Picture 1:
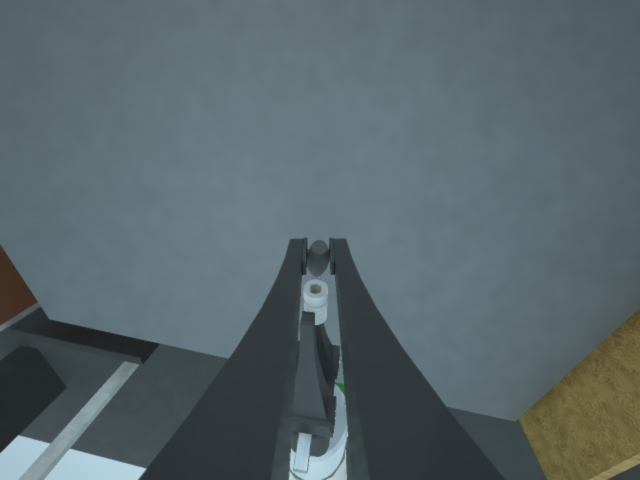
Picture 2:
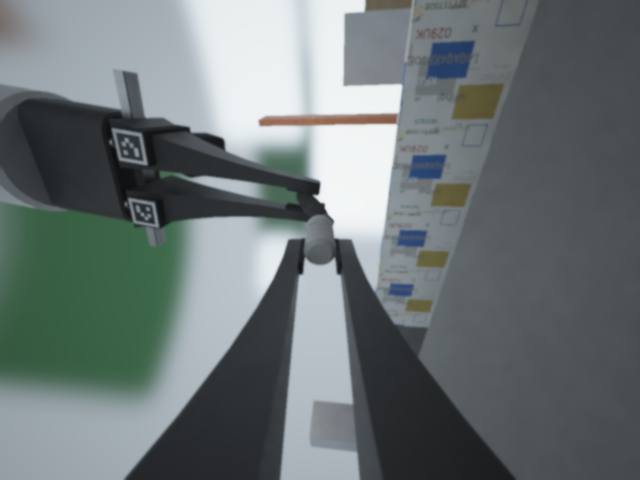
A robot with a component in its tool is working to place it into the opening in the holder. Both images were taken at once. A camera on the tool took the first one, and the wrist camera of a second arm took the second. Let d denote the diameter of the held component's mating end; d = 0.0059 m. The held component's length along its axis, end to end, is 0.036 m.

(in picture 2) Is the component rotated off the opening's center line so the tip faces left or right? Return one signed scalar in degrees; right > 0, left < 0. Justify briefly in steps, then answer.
Tip at (329, 223)
30 mm back along its center line: (304, 199)
If it were straight, that would be at (328, 202)
The difference has a component of 23.2 px left
At about 1.69 px/mm, that's 23.2 / 1.69 = 13.7 mm
Its tail end leans asin(13.7 / 30) = 27° that way, so its tip points right
So: 27
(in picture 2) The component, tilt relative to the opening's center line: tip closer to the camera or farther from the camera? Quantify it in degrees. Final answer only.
Farther, 8°
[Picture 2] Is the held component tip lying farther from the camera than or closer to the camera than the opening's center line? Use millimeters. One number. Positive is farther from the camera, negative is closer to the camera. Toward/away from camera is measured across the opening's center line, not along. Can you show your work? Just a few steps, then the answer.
Picture 2: tip at (329, 223), opening at (319, 227)
Picture 1: tip at (315, 274), opening at (315, 288)
Let g be the gap along the axis, d the offset away from picture 2's camera, and s the offset to the right in picture 2
s ≈ 4.9 mm
In picture 2 it looks 1.9 mm out along the axis: 0.44 g - 0.9 d + 0.04 s = 1.9
In picture 1 it looks 7.3 mm out along the axis: 0.67 g + 0.14 d + 0.73 s = 7.3
Solving: g = 5.4 mm, d = 0.7 mm
So: 0.7
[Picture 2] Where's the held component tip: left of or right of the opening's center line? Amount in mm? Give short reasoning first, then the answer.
Tip at (329, 223), opening at (319, 227)
Gap along the axis ≈ 5.5 mm
Pushed straight in, it lands at (330, 228)
Its miss has a component of 10.2 px right
Scale that way ≈ 2.1 px/mm
Offset = 10.2 / 2.1 = 4.9 mm
So: Right, 4.9 mm
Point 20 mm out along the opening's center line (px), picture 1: (315, 259)
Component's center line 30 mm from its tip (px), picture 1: (318, 252)
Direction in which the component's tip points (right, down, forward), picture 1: [-0.05, 0.42, 0.90]
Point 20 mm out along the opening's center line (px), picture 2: (319, 211)
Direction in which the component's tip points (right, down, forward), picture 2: [0.46, 0.52, -0.72]
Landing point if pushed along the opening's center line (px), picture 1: (316, 281)
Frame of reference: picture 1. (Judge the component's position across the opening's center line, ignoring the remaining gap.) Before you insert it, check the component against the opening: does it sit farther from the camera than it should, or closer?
Farther
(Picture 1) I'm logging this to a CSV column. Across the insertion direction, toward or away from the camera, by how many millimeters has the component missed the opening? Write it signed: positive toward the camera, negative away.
-4.9
